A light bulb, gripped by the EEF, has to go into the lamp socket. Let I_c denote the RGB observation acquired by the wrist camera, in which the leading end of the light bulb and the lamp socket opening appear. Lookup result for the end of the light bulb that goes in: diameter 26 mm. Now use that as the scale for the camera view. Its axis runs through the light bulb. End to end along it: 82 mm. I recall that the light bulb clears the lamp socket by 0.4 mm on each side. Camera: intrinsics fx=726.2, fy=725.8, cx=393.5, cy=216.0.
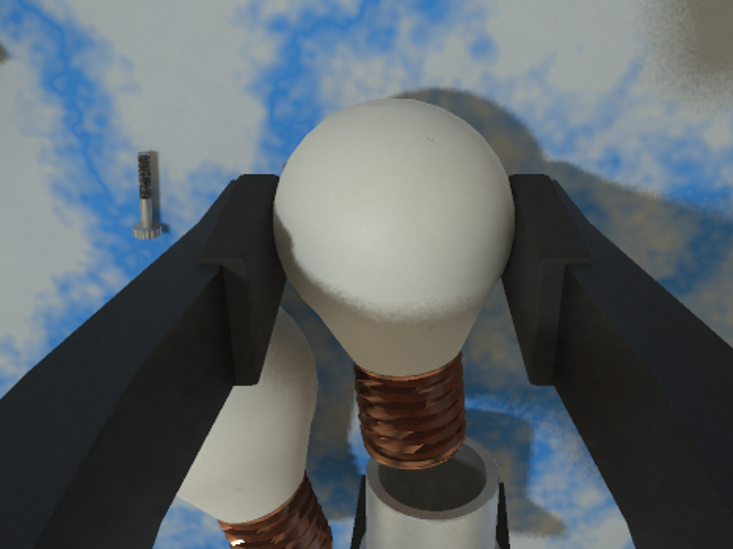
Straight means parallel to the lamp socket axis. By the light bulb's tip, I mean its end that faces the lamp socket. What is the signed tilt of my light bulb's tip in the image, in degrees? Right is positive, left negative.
5.2°
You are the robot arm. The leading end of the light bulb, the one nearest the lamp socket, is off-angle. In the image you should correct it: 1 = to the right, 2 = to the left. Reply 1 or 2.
2
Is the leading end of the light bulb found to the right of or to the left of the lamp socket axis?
left
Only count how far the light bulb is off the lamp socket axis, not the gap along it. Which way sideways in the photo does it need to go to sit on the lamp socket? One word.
right
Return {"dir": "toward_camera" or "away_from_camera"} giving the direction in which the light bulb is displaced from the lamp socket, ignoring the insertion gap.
{"dir": "away_from_camera"}
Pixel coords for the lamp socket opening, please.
(432, 470)
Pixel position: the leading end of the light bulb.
(414, 436)
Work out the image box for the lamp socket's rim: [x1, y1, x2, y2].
[378, 435, 486, 511]
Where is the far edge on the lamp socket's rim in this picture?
(432, 435)
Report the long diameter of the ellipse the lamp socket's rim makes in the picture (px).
109 px
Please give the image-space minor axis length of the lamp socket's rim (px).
75 px
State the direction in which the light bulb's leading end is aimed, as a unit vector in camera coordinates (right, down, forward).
[0.09, 0.93, 0.36]
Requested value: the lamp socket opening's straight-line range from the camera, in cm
19.0 cm
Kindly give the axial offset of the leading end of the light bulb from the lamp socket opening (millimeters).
9.3 mm
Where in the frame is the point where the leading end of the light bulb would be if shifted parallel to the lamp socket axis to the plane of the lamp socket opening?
(413, 466)
